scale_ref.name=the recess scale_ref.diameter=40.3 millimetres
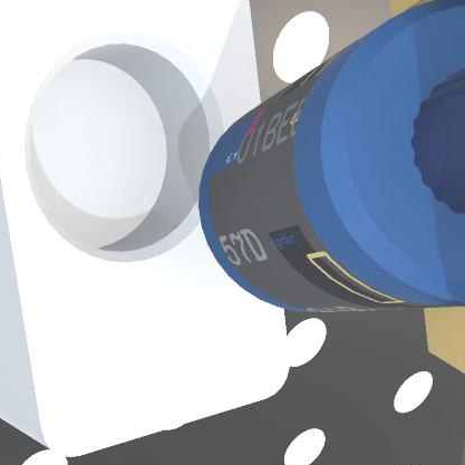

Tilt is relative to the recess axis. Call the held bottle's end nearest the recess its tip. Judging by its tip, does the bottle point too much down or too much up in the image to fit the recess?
down

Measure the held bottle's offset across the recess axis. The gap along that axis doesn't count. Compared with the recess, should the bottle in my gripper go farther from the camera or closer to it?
It should go closer to the camera.

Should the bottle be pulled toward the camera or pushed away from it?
pulled

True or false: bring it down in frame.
False

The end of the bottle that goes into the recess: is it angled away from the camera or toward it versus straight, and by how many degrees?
Away from the camera, 16.9°
